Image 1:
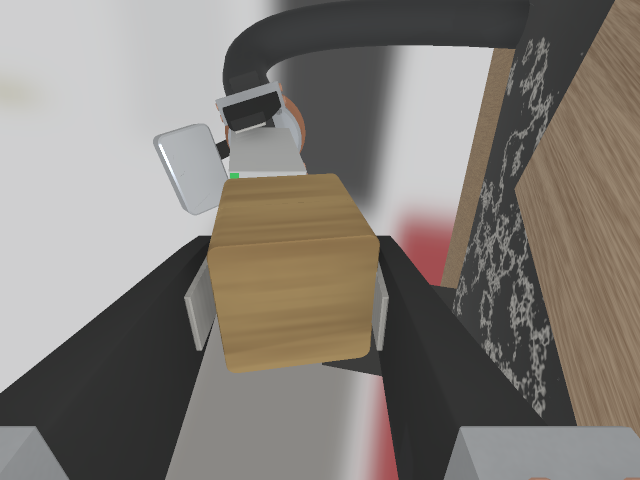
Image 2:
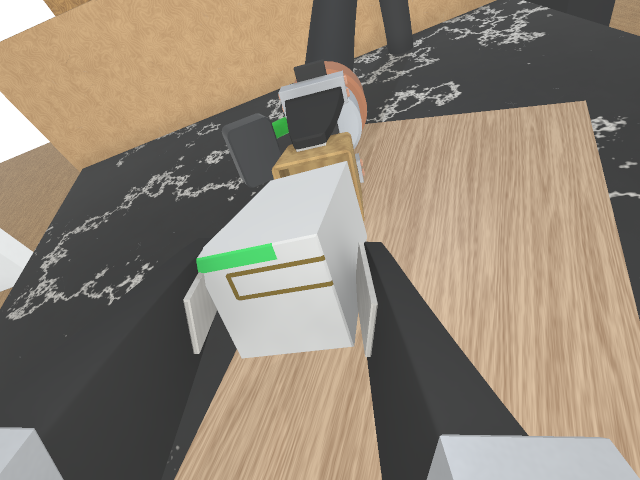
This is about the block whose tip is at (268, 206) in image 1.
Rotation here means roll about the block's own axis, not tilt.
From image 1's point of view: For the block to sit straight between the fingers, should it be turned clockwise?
no

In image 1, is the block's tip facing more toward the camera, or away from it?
toward
